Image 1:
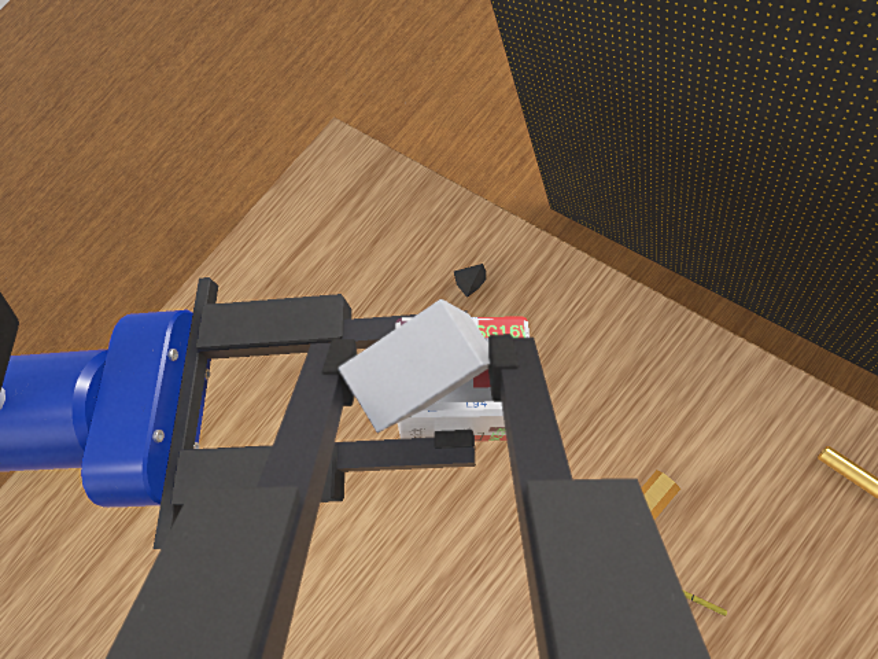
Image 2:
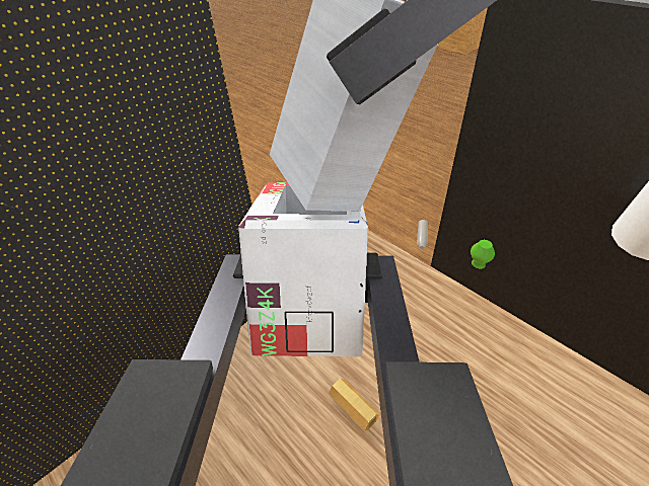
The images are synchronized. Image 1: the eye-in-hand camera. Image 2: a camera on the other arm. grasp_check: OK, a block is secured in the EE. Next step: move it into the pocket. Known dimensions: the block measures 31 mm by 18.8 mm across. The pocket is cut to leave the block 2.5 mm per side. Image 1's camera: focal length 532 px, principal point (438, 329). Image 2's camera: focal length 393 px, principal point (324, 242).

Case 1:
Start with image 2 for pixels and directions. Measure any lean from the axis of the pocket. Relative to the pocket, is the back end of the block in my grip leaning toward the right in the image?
Yes
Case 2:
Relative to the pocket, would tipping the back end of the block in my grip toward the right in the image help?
No
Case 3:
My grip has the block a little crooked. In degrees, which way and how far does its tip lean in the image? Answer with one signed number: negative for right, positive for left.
19°
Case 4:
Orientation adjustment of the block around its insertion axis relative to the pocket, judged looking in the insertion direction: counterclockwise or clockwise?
clockwise
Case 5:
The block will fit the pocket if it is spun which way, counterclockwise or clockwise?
clockwise
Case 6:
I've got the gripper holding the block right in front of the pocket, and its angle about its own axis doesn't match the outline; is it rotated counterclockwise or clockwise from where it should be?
It's rotated 30° counterclockwise from where it should be.
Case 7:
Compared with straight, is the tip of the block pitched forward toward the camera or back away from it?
The tip is pitched back away from the camera.
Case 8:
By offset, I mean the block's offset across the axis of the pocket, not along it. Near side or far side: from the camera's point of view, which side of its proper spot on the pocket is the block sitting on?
Near side
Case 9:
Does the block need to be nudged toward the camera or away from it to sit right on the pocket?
Away from it
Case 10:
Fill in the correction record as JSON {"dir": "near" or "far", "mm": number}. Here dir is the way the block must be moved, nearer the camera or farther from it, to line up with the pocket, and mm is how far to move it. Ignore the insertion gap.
{"dir": "far", "mm": 7}
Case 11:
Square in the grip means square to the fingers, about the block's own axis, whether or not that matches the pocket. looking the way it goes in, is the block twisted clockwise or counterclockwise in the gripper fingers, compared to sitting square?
counterclockwise
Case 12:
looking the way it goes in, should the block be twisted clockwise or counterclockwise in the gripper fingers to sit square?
clockwise
